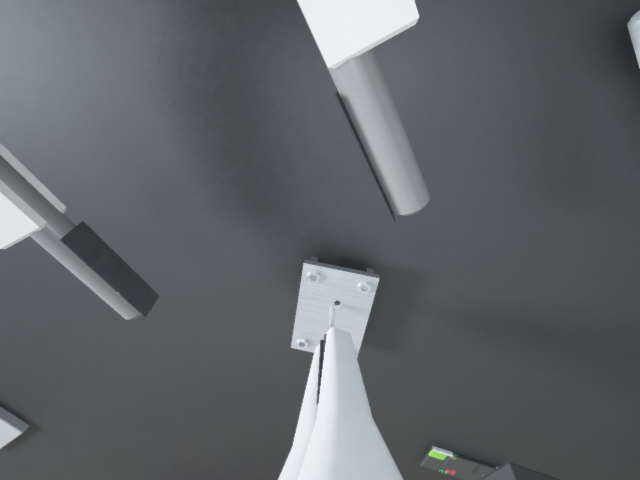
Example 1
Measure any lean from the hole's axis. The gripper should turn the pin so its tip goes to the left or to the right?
So the tip goes to the right.
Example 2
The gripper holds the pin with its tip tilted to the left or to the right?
The tip is tilted to the left.
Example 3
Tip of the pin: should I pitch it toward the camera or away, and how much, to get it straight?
Away, 4°
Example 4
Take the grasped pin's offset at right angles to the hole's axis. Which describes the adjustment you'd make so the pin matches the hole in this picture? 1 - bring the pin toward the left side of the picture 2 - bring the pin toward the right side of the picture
2
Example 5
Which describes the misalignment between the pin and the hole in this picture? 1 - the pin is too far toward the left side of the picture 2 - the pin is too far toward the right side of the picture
1
